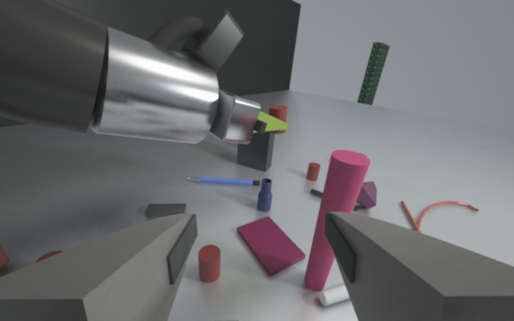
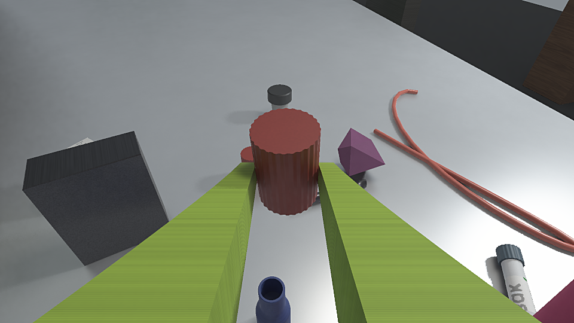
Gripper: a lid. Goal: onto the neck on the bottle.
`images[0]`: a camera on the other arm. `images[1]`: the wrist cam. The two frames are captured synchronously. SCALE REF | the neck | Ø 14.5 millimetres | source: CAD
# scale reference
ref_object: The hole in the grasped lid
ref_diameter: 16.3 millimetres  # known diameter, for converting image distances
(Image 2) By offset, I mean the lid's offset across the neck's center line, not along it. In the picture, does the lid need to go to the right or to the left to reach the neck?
It needs to go to the left.
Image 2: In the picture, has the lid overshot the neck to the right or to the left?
It has overshot to the right.
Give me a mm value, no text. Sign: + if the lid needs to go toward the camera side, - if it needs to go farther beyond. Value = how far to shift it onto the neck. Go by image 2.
-1
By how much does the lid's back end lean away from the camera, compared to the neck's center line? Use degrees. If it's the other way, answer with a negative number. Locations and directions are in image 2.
-5
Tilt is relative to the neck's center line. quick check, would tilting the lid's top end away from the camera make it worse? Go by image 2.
no
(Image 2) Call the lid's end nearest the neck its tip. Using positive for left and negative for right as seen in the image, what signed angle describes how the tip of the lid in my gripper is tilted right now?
-2°
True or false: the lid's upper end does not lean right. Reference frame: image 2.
true
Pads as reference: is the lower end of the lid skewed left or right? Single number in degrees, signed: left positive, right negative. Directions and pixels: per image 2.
-2
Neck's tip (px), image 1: (266, 180)
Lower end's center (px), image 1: (277, 130)
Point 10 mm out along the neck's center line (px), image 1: (267, 174)
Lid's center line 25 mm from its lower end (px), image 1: (278, 110)
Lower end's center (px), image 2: (288, 191)
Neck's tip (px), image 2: (271, 289)
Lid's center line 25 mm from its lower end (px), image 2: (285, 139)
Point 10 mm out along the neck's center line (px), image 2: (270, 279)
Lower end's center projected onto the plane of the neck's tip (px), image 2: (287, 290)
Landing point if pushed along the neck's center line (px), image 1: (270, 183)
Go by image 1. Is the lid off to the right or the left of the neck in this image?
The right
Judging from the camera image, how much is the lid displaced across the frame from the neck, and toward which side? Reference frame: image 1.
5 mm toward the right
